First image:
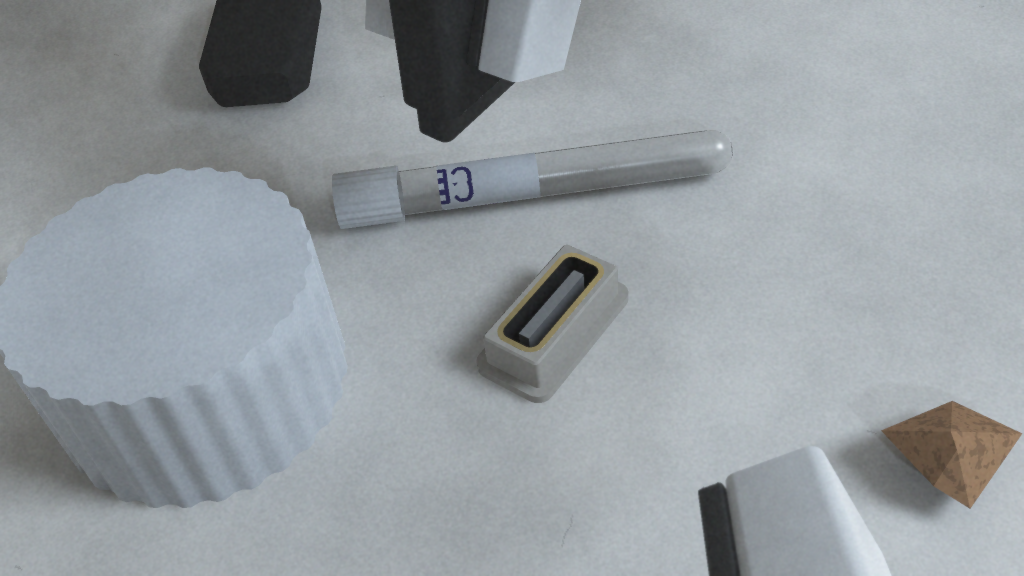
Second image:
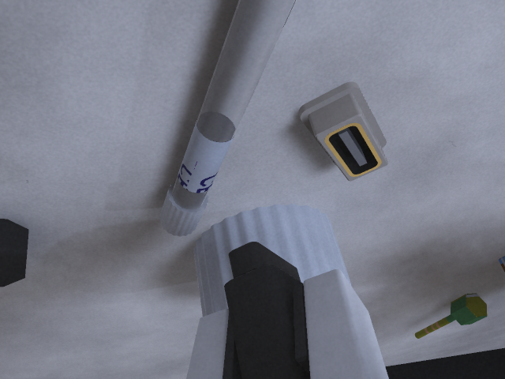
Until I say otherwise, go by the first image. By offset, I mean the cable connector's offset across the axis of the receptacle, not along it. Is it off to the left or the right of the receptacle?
left

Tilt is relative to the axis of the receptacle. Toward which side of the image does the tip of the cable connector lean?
Left

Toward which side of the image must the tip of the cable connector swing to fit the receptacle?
Right

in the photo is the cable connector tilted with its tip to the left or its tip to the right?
left

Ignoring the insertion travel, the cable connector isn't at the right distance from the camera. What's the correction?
Bring it closer to the camera.
